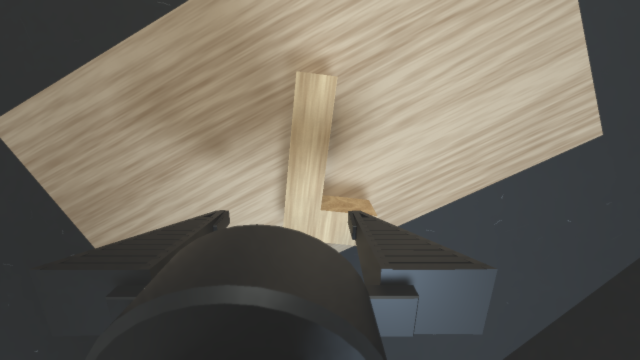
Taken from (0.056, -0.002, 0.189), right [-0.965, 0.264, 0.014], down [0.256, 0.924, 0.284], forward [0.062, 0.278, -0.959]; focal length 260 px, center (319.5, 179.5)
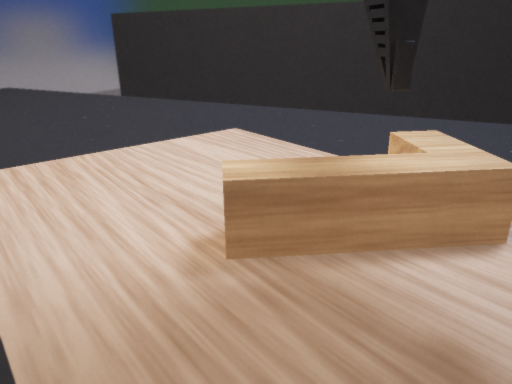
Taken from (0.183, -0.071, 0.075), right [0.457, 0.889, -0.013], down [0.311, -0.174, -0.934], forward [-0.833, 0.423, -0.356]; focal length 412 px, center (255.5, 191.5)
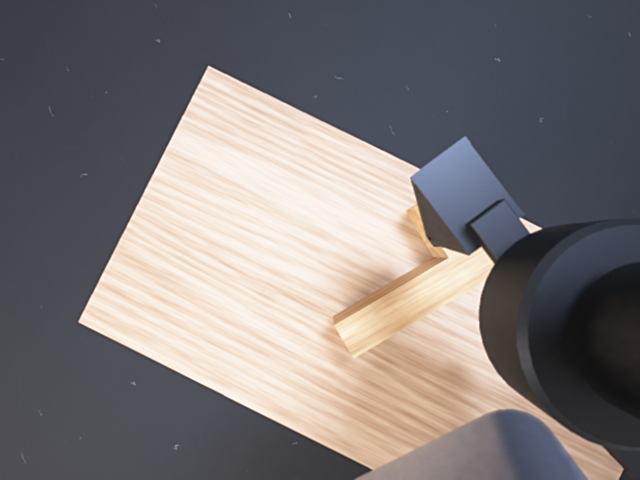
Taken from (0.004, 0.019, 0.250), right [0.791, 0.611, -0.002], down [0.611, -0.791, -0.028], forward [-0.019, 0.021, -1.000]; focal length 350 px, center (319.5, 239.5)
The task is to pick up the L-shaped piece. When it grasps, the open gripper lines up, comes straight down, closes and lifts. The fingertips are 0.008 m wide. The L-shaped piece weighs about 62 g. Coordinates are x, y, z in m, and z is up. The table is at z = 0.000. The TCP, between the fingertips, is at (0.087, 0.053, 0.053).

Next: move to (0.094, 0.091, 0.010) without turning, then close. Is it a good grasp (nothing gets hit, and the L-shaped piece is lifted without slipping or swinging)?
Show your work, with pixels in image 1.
Open fingertips: (256, 238) and (343, 238)
Their height above the table: 0.010 m
Way in: a finger hits the L-shaped piece at (362, 246).
Answer: No.
